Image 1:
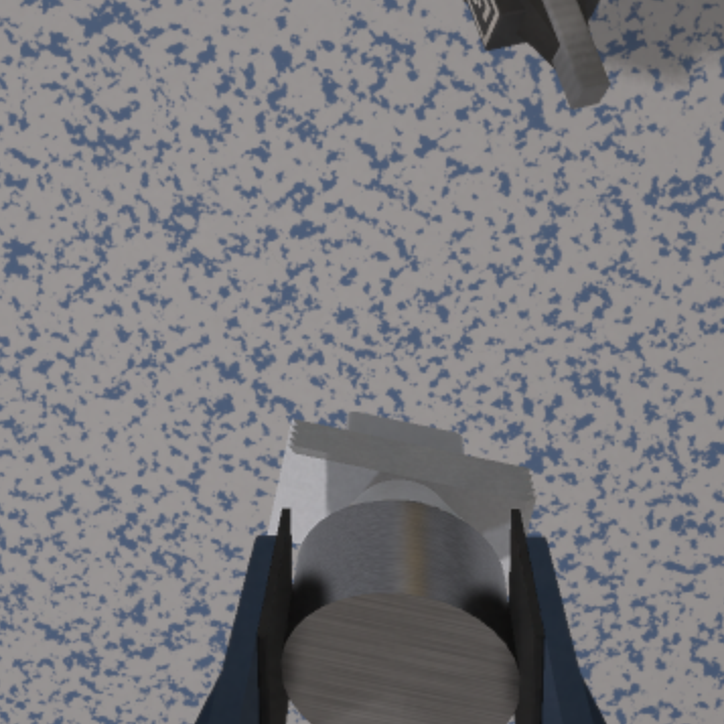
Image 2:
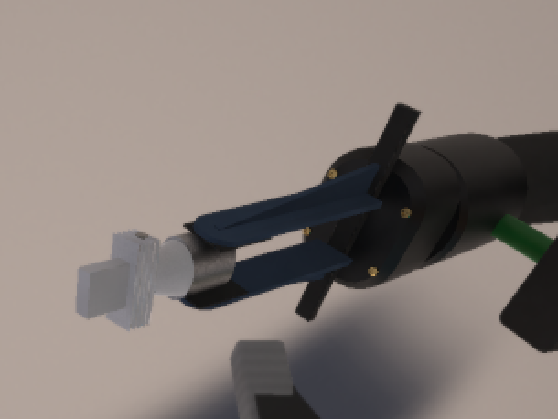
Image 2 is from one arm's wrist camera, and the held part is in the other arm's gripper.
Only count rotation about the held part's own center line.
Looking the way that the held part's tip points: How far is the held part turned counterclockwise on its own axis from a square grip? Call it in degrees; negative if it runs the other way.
-12
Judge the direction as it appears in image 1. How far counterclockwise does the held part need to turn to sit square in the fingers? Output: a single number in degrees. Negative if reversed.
12
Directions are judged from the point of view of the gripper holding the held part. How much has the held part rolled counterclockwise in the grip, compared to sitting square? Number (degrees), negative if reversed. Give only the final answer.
-12
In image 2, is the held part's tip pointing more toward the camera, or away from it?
toward
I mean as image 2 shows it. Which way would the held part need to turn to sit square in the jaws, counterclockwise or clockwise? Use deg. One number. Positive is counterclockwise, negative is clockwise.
-12
